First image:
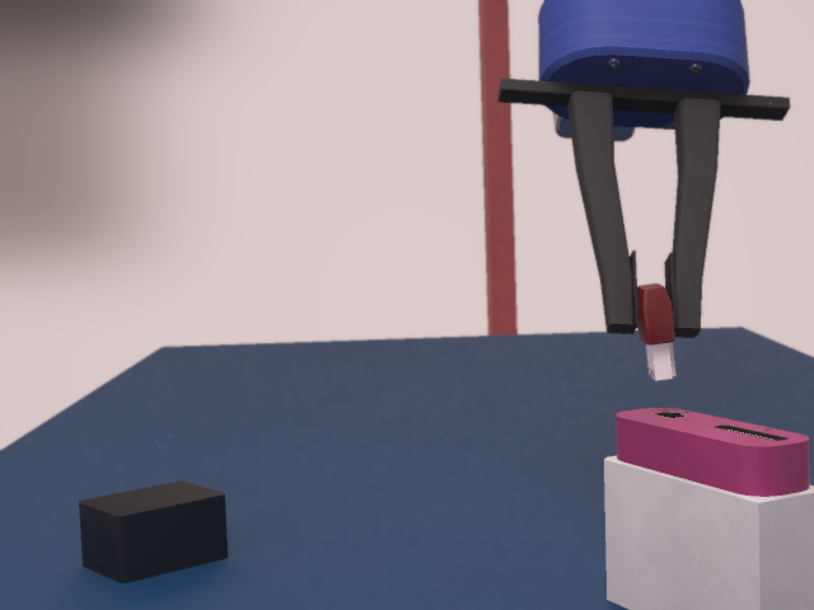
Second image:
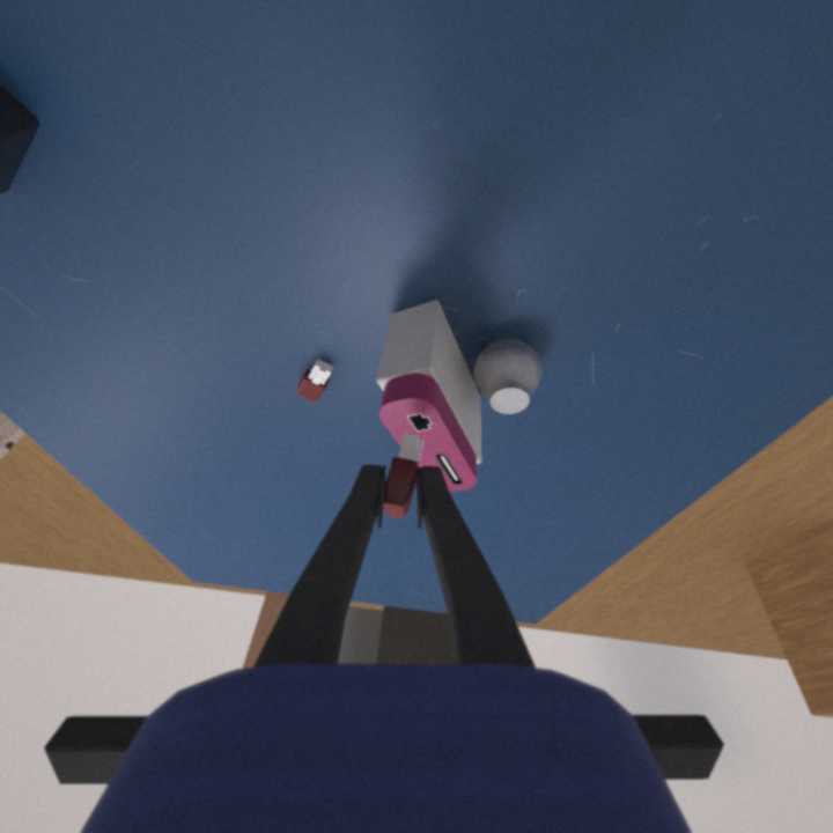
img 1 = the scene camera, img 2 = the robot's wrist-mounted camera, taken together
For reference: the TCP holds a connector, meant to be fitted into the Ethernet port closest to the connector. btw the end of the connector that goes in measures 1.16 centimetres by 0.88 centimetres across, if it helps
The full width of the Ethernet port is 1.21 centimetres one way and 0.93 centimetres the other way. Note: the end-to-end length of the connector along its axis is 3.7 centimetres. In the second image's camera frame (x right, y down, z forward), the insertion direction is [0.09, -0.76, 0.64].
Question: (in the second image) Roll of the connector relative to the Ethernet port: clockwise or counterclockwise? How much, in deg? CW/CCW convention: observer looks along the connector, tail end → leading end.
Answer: 26 deg clockwise
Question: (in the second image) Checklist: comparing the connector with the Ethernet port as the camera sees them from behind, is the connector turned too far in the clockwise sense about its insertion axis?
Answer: Yes
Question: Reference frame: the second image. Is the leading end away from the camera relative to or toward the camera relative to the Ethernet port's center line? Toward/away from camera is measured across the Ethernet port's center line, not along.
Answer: toward
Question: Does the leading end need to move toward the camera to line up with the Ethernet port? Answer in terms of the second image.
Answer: no
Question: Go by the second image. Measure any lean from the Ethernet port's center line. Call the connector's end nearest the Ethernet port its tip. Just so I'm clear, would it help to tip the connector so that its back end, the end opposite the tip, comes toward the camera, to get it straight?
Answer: Yes
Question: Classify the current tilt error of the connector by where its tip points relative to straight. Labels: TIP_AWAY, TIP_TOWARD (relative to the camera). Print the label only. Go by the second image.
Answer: TIP_TOWARD
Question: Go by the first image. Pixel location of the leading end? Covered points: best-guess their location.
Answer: (660, 377)
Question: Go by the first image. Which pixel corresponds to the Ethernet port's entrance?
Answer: (669, 415)
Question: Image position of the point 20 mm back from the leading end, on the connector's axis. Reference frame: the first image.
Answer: (655, 327)
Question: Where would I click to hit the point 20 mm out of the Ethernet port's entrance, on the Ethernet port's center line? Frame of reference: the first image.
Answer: (668, 364)
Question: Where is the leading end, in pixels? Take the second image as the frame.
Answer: (411, 440)
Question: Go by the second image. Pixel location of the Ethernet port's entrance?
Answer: (419, 422)
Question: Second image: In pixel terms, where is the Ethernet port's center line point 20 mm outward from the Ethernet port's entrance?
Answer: (415, 455)
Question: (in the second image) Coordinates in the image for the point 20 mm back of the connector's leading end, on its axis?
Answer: (402, 477)
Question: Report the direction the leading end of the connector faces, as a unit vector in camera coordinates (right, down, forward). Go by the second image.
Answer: [0.20, -0.78, 0.60]
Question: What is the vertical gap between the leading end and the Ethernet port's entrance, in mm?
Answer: 14.6
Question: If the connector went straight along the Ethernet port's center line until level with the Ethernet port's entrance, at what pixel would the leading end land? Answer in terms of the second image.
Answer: (414, 417)
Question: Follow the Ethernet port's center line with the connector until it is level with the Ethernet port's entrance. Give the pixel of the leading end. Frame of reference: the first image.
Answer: (661, 413)
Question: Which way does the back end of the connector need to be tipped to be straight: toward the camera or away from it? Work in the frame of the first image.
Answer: The back end needs to be tipped away from the camera.
